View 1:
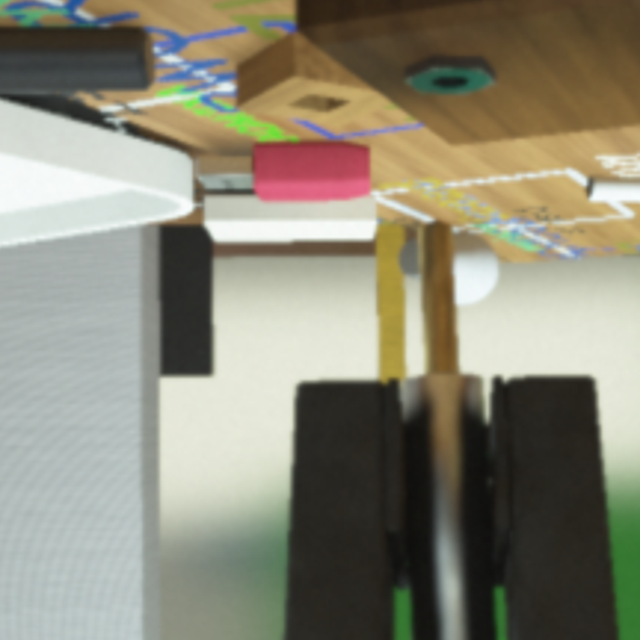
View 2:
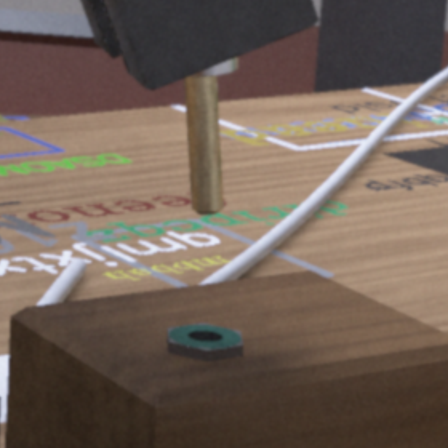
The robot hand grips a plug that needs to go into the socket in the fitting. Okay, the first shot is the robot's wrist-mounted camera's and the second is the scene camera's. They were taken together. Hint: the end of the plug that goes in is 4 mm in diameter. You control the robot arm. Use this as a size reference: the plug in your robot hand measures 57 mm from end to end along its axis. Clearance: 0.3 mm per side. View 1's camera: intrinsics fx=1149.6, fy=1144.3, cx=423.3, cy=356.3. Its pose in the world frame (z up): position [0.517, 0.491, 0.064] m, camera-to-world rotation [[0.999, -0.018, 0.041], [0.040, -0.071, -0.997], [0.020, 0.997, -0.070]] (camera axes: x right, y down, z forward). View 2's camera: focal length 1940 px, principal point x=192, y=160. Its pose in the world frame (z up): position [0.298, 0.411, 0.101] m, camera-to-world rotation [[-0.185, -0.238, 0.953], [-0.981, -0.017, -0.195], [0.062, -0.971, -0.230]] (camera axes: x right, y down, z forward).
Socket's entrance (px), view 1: x=450, y=81
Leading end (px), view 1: x=435, y=224
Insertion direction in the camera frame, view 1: [-0.02, -1.00, 0.07]
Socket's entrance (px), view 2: x=205, y=336
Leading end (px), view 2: x=208, y=212
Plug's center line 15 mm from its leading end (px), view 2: x=201, y=93
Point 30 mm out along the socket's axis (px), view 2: x=220, y=104
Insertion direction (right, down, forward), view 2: [-0.06, 0.97, 0.23]
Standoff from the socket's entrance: 17 mm
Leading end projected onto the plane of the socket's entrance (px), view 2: x=199, y=342
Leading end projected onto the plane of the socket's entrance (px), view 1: x=432, y=78
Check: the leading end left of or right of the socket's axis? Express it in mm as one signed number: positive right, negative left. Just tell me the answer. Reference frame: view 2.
-1
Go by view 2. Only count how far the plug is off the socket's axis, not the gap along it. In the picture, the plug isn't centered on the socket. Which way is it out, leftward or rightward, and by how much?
Leftward, 1 mm
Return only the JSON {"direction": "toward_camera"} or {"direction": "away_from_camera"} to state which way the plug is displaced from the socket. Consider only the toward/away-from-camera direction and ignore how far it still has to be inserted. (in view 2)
{"direction": "toward_camera"}
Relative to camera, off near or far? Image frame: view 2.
Near
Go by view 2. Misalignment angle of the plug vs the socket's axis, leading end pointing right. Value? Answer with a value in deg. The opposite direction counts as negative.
7
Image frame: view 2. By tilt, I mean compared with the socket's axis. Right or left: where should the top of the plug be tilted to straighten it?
right
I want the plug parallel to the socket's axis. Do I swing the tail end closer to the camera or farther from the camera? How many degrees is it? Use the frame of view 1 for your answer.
Farther, 7°
